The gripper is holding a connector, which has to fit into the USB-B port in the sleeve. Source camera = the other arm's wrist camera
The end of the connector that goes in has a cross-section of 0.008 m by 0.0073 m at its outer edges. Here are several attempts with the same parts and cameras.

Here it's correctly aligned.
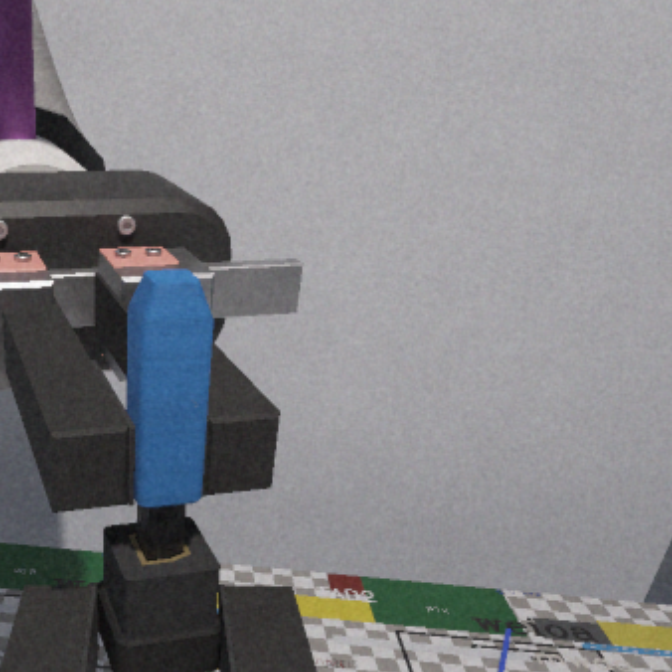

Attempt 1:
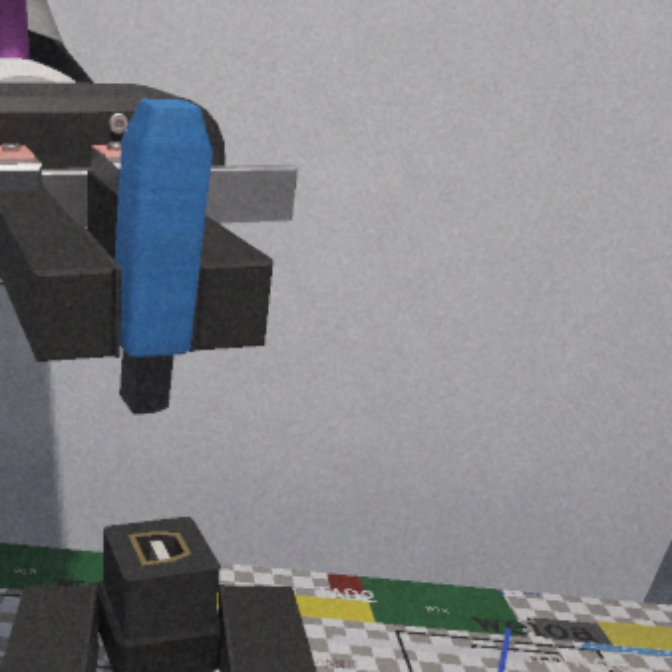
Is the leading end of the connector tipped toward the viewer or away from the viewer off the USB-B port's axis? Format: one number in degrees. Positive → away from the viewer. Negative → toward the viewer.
3

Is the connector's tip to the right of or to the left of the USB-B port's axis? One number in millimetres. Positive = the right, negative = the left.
-4

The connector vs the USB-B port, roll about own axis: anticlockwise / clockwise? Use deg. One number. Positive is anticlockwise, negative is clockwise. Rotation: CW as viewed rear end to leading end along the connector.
5

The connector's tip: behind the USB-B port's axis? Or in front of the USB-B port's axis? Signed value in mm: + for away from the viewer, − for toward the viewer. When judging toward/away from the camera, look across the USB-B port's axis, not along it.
11

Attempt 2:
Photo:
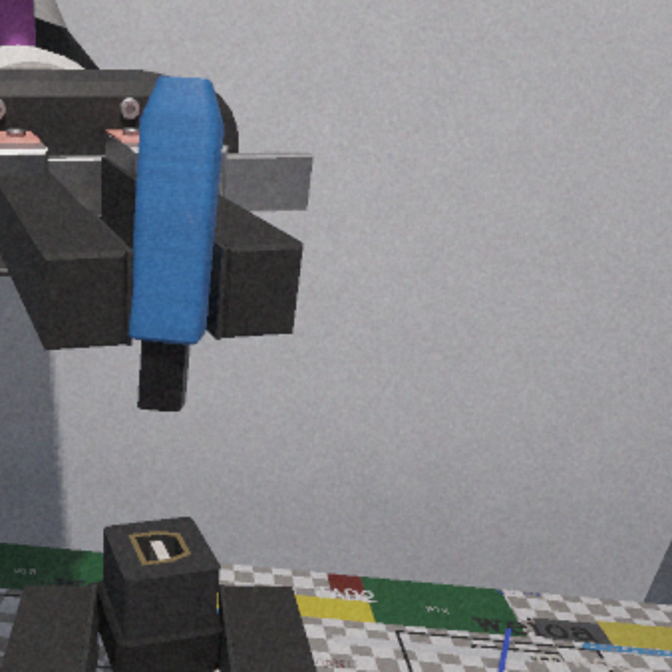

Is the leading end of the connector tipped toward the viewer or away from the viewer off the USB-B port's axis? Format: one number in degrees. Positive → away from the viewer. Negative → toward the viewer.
-9

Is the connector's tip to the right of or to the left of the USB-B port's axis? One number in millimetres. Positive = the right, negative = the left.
-1

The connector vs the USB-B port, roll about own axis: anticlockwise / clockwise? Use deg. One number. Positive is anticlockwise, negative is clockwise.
-26

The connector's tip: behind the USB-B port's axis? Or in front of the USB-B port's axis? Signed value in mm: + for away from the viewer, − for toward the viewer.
2

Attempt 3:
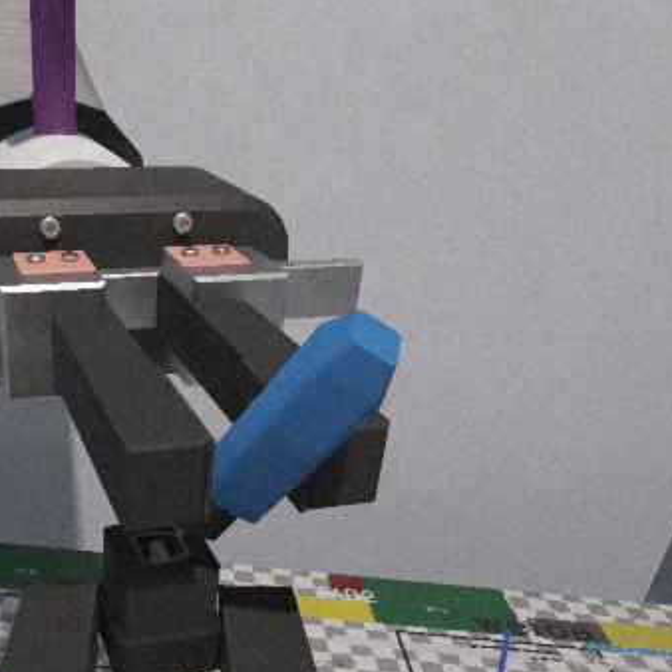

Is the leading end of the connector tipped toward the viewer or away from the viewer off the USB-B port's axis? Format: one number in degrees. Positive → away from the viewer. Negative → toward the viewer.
24

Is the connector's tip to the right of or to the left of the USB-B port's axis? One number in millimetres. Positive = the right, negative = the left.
7

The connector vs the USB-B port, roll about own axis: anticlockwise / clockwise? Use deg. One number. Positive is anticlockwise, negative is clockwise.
-27

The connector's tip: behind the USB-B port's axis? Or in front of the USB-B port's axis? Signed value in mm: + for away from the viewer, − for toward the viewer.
-3

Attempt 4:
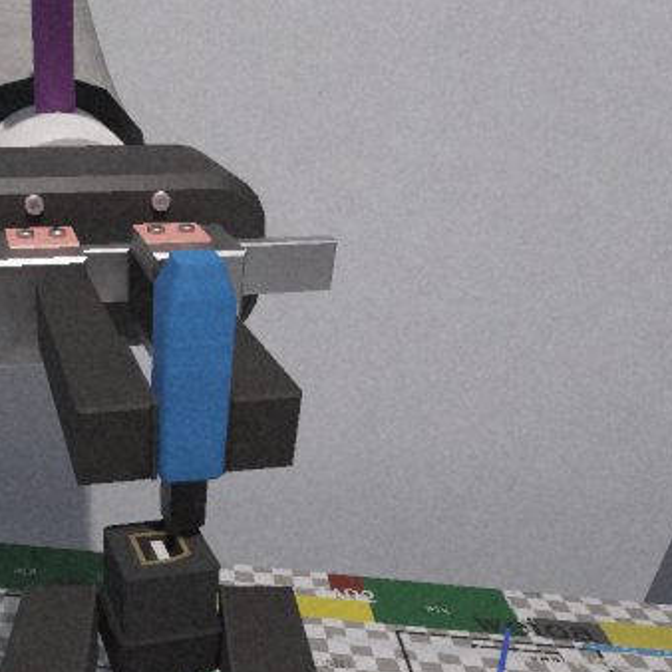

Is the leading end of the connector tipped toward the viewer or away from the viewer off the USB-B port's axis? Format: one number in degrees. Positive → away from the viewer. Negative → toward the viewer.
2

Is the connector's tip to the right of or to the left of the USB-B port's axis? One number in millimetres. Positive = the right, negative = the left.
4

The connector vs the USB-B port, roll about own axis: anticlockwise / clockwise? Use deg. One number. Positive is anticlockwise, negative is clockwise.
-3

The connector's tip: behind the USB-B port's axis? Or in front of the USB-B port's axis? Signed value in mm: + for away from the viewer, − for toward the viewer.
6

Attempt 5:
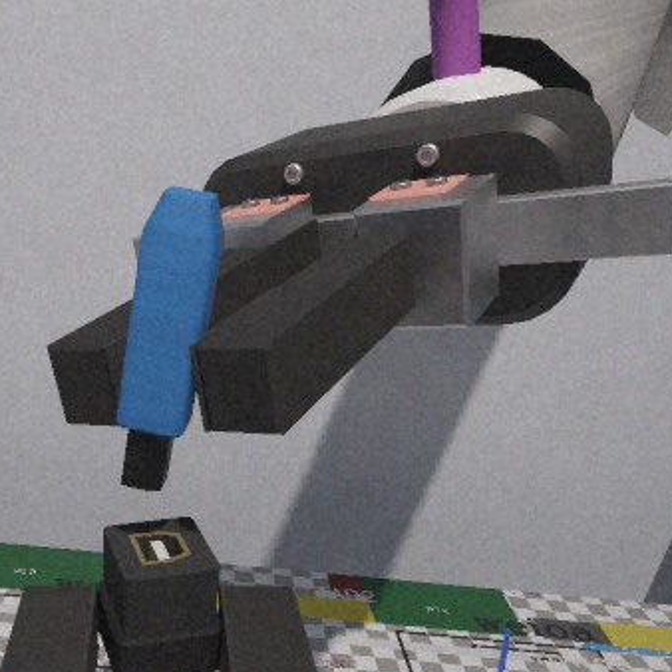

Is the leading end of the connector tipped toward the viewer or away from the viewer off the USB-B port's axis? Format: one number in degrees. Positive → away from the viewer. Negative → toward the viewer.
-2

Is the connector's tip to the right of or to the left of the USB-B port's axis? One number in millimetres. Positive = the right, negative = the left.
-3

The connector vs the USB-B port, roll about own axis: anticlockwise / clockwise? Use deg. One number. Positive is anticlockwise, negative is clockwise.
-28

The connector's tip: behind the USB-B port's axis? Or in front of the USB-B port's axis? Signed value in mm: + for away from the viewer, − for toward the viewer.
3
